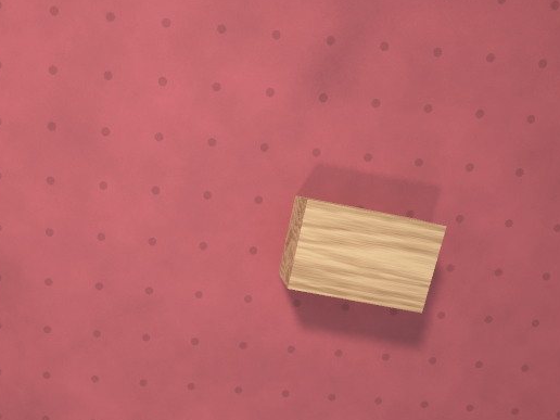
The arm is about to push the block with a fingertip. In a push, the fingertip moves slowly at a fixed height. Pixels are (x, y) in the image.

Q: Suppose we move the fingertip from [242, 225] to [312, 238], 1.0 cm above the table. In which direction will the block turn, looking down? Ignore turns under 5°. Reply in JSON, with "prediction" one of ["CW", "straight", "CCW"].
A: {"prediction": "straight"}
